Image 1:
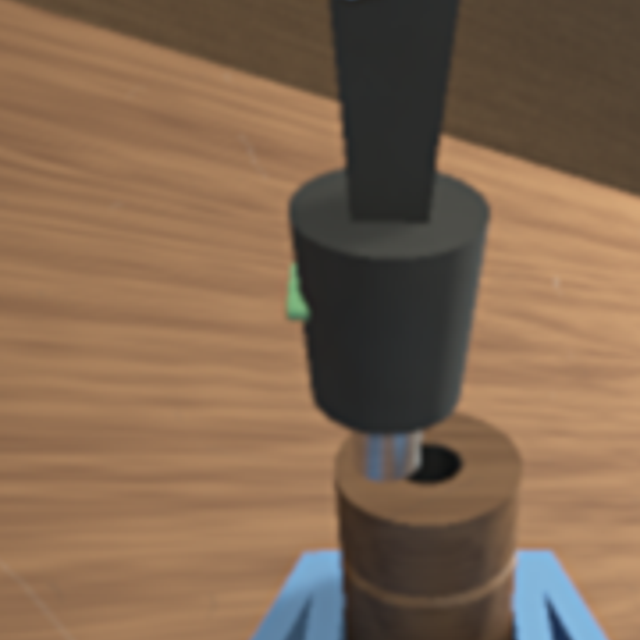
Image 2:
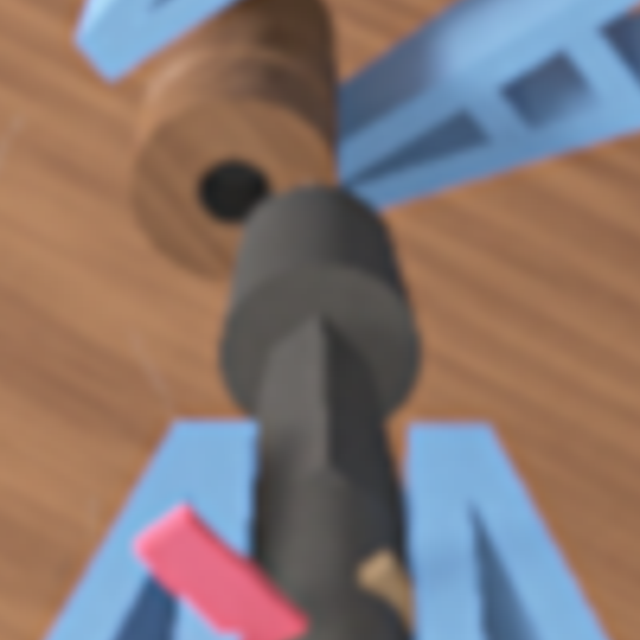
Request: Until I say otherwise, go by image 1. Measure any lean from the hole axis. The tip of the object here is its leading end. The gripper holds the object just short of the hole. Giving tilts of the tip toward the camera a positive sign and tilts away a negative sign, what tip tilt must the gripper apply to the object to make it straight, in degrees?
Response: +3°
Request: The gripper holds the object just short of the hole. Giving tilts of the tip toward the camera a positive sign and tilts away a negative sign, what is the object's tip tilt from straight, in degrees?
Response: -3°
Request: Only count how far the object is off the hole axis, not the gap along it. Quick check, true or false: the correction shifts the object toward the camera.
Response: False
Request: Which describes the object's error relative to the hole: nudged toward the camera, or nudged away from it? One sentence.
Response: It's nudged toward the camera.
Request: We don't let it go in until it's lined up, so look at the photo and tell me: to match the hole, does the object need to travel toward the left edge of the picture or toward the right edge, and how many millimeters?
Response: Toward the right edge, 3.1 mm
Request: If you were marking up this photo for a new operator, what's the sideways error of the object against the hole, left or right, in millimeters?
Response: Left, 3.1 mm
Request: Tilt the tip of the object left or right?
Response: Right
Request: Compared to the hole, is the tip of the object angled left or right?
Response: Left.
